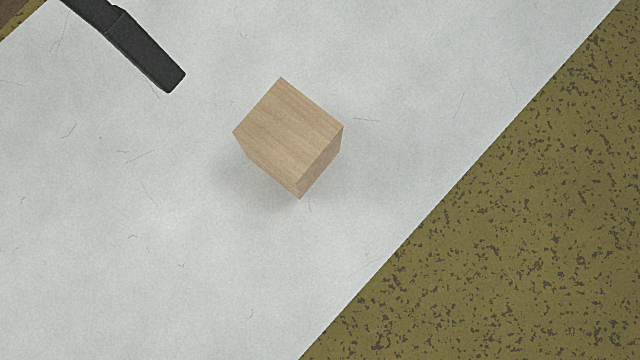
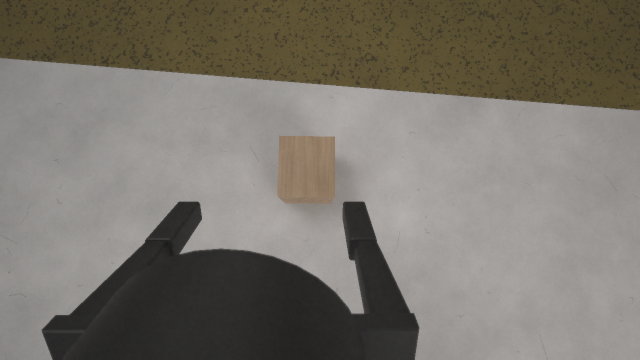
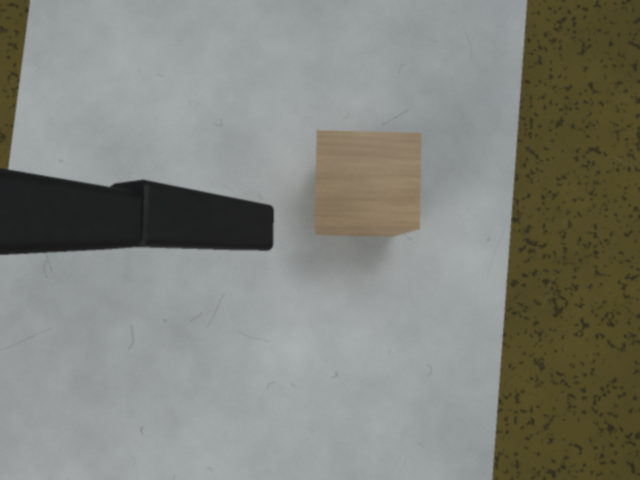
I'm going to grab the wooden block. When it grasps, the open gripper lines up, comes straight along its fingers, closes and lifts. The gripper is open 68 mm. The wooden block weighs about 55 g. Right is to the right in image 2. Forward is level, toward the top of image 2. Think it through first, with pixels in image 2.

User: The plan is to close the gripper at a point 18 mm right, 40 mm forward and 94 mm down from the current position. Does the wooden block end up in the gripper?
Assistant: Open fingertips: [267, 166] and [355, 166]
Their height above the table: 25 mm
Way in: clear.
The fingers overlap it by 41 mm from their tips.
Width at the pads: 38 mm
Once gripped, the pads press on it head-on.
Weight: about 55 g
Center of mass: [307, 173]
The pads can hold that.
Answer: Yes.
